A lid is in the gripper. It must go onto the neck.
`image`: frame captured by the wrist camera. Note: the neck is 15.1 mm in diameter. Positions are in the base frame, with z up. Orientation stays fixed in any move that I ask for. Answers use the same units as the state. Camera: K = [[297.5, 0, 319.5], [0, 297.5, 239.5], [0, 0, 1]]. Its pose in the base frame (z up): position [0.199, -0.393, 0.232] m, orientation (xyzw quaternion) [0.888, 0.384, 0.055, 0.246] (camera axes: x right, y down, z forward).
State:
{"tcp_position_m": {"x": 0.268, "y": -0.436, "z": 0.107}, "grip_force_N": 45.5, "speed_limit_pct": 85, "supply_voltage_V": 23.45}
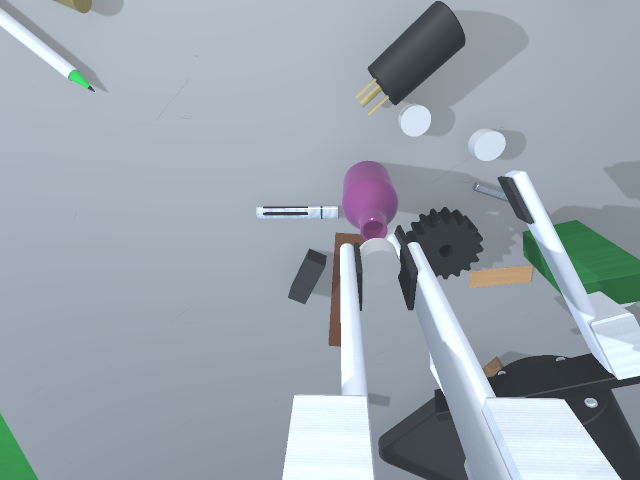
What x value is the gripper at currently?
0.268
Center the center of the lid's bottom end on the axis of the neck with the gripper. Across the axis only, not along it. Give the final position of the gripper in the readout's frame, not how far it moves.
{"x": 0.263, "y": -0.433, "z": 0.107}
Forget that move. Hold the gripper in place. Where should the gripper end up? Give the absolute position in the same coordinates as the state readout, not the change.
{"x": 0.268, "y": -0.436, "z": 0.107}
